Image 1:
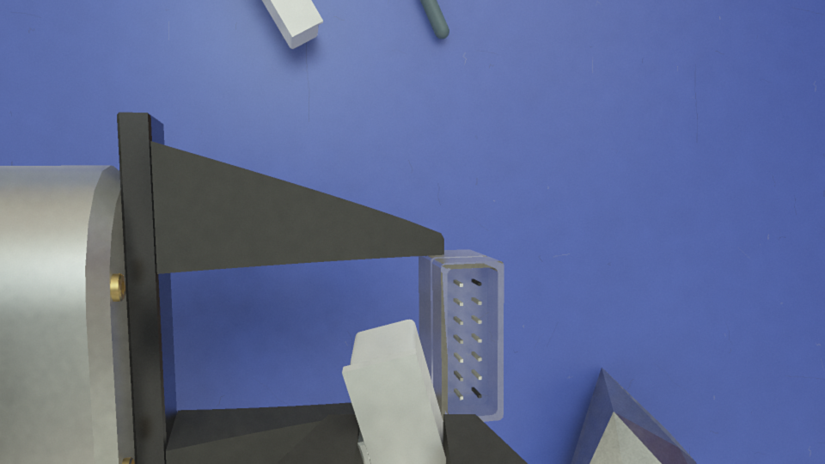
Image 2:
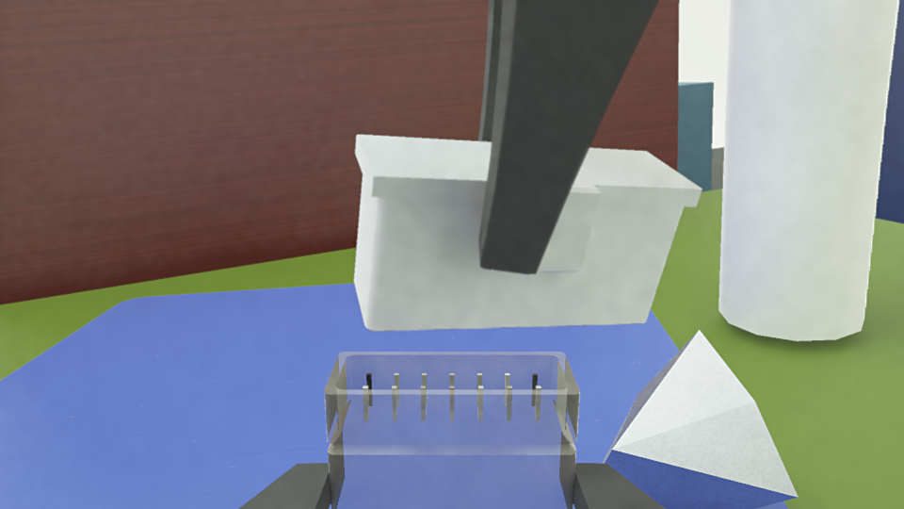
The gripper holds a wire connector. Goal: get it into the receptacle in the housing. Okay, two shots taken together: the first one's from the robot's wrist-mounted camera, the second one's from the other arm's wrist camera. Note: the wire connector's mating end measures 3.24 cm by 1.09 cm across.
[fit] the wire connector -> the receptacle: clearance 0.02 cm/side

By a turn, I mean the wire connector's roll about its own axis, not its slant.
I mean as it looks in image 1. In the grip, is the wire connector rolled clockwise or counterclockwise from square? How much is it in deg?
Counterclockwise, 15.4°

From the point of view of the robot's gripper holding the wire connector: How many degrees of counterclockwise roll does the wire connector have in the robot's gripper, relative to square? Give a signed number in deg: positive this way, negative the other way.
+15.4

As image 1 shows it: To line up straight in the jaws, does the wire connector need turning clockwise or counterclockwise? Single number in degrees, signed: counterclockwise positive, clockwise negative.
-15.4

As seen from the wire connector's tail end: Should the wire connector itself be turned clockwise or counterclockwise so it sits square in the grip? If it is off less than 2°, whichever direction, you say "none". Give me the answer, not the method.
Clockwise
